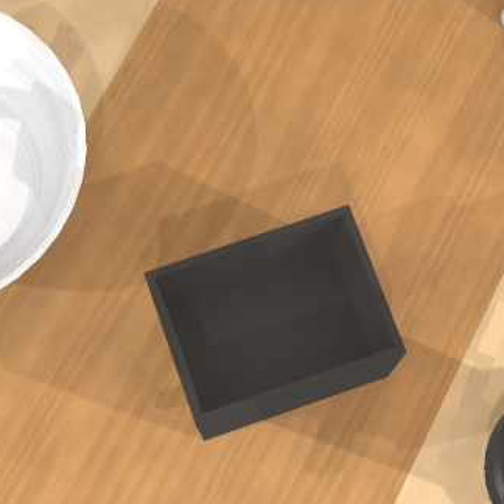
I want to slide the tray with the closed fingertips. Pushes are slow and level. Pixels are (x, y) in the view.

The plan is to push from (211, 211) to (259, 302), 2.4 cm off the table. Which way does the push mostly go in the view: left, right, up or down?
down

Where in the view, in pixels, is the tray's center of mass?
(273, 330)

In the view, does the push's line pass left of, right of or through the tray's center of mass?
Through it

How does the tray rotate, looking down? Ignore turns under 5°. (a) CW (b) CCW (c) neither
c
